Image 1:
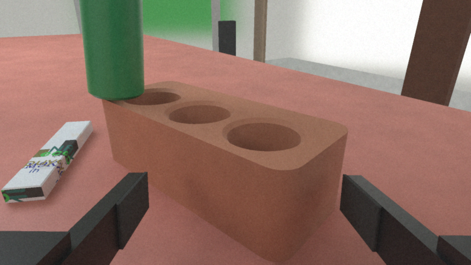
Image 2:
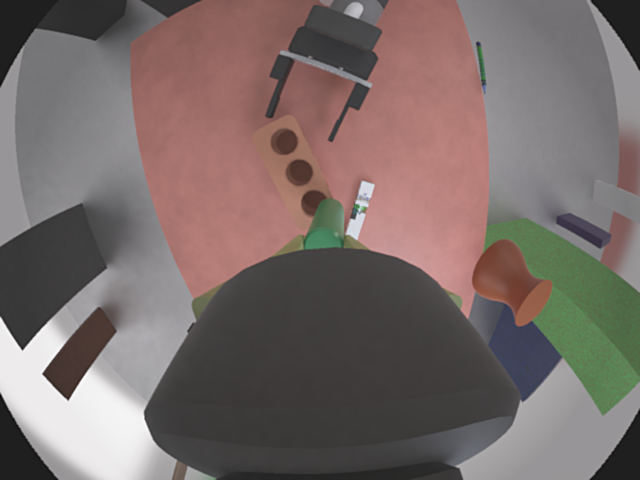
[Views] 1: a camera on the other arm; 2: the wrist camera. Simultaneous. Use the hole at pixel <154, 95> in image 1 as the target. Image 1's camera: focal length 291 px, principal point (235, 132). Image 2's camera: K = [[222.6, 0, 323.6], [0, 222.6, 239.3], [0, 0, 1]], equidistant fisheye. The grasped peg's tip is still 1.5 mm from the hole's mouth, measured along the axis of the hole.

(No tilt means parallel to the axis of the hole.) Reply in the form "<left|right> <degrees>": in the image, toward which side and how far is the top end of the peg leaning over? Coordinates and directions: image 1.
right 6

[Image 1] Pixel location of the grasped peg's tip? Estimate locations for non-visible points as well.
(117, 93)

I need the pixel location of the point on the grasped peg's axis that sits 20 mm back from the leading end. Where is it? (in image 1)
(115, 58)

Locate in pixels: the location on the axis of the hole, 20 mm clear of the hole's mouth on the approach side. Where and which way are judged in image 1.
(150, 61)

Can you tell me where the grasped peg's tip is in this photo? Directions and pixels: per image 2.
(330, 210)

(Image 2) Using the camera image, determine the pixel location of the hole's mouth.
(313, 203)

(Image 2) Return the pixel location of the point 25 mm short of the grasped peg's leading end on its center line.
(329, 216)

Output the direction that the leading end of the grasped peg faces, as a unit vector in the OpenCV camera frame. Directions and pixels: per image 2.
[0.08, -0.38, 0.92]

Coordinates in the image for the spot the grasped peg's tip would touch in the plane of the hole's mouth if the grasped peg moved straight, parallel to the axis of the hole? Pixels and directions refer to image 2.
(330, 210)

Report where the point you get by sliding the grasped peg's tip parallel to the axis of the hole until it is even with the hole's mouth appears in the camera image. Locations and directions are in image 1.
(117, 96)

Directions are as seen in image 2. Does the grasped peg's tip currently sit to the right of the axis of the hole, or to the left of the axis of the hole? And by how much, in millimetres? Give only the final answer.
19 mm right

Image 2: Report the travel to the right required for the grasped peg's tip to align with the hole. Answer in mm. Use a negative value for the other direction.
-19
